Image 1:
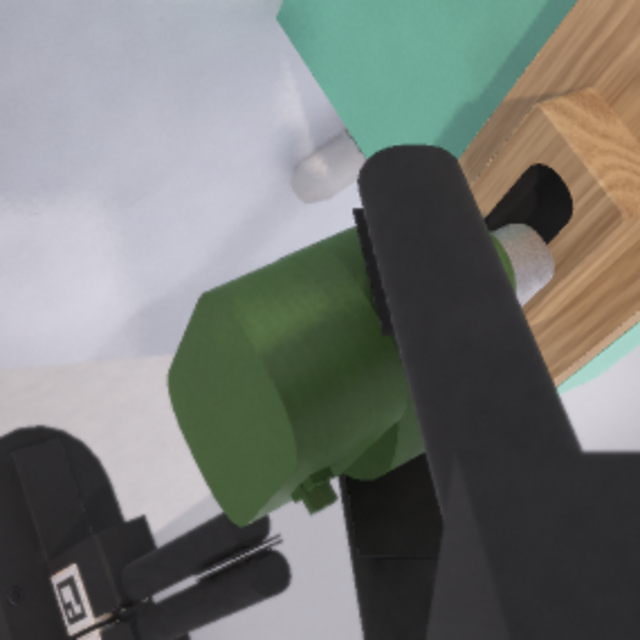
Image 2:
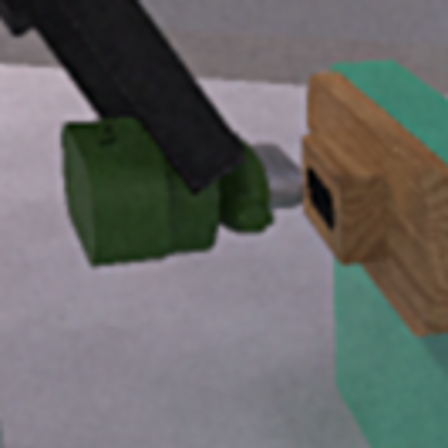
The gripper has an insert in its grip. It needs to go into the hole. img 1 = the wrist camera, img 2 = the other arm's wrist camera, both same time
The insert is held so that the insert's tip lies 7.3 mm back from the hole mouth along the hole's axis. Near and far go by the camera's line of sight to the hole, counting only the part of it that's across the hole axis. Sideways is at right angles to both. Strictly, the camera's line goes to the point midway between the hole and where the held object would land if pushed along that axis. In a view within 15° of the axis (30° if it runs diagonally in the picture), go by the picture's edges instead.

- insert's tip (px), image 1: [506, 278]
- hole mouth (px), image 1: [518, 227]
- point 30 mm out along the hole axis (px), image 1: [351, 291]
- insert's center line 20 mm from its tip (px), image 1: [390, 334]
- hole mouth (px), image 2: [320, 197]
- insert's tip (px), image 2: [287, 174]
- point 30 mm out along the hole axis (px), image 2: [185, 210]
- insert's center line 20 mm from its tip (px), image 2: [197, 181]
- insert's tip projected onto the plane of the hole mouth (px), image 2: [319, 171]
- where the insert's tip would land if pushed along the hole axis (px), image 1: [544, 262]

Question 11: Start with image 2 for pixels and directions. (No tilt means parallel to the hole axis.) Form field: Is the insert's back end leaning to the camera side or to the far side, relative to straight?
The back end leans 5° to the camera side.

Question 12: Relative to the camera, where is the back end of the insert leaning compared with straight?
Toward the camera

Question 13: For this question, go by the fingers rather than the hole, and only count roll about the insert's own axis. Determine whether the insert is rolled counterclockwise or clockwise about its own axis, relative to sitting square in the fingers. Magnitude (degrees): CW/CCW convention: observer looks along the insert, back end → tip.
29° clockwise

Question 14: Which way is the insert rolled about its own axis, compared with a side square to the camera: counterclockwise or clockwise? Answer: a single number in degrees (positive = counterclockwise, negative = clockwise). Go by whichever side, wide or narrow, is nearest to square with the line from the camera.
-20

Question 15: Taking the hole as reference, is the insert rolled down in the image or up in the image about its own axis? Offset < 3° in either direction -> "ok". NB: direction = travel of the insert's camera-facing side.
ok

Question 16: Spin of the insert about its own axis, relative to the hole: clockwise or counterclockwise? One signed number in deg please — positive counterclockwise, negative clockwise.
-2

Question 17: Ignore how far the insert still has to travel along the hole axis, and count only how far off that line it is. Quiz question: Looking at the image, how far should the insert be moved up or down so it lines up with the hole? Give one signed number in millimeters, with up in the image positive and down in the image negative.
-5.9 mm

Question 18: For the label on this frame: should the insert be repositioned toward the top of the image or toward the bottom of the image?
Bottom

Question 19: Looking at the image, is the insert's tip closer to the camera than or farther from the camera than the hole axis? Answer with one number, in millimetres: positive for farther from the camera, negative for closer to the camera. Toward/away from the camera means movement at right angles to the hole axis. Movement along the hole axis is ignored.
-1.9

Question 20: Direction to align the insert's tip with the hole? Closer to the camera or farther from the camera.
farther
